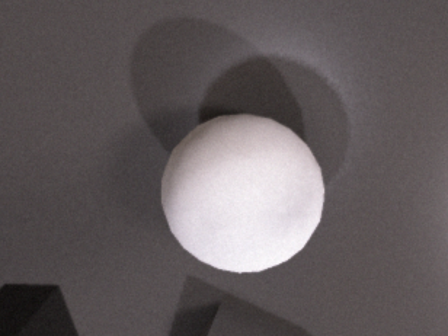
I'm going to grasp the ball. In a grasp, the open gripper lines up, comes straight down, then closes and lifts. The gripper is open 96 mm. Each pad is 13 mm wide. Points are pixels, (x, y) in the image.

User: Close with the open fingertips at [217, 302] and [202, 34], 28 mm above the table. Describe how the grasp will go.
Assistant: It's held firmly, and lifts cleanly.
